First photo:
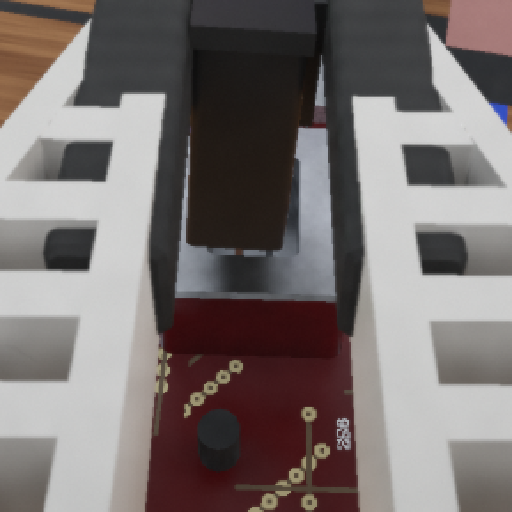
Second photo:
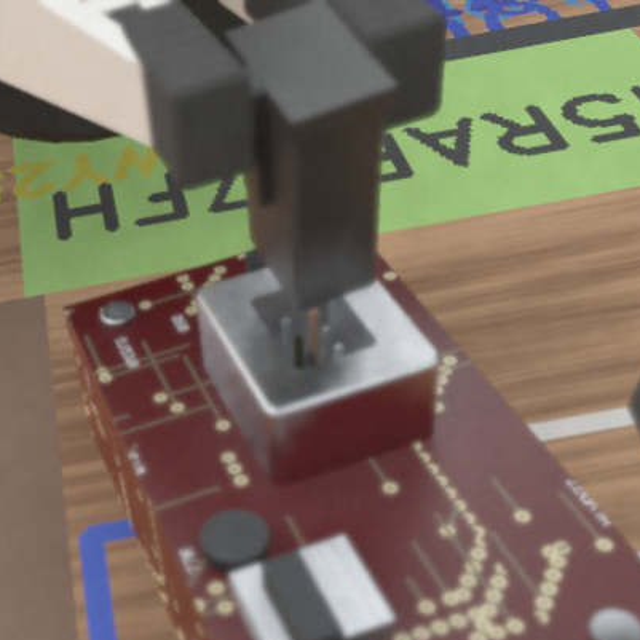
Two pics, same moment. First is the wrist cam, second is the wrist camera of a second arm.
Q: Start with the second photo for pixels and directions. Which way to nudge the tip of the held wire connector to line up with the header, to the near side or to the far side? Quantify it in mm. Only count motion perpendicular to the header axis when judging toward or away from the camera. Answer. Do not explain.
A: 4.0 mm to the near side
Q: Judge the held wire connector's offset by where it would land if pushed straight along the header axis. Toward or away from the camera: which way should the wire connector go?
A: Toward the camera
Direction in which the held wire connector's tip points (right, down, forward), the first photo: [-0.09, 0.81, 0.58]
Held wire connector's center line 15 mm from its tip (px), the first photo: (247, 68)
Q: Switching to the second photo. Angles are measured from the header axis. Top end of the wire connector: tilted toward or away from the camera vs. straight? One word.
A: toward
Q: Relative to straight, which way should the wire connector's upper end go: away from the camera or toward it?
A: Its upper end should go away from the camera.
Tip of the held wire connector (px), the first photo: (236, 203)
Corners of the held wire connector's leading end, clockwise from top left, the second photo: (247, 236), (324, 208), (379, 285), (297, 315)
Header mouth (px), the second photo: (311, 321)
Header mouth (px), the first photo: (255, 203)
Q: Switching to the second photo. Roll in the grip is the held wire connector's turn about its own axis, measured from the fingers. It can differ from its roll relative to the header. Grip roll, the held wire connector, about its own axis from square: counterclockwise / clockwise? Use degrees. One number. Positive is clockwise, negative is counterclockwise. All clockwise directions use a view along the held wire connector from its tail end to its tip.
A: 0
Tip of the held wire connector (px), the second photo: (311, 260)
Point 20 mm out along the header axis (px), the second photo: (307, 139)
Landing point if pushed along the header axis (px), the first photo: (236, 233)
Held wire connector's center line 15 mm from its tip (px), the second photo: (309, 137)
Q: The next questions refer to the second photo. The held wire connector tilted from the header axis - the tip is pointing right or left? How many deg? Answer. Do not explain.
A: 0 deg
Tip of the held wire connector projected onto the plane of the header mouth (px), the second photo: (312, 296)
